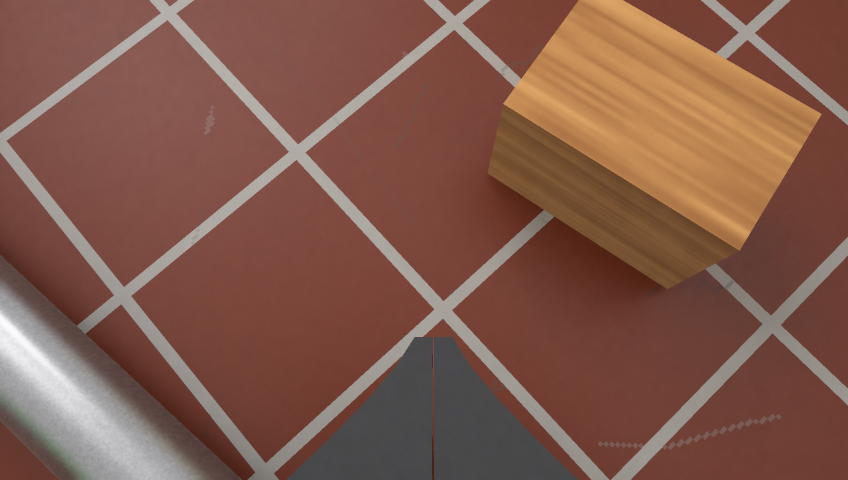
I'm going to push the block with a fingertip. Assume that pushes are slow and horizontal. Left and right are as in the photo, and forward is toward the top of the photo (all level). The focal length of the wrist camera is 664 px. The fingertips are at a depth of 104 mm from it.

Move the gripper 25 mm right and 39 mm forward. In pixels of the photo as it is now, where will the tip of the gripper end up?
(578, 138)

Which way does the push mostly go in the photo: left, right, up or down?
up

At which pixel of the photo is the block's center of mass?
(632, 147)

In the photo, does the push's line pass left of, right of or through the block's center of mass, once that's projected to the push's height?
Left of it

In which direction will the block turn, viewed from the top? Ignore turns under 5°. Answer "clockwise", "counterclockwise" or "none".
clockwise
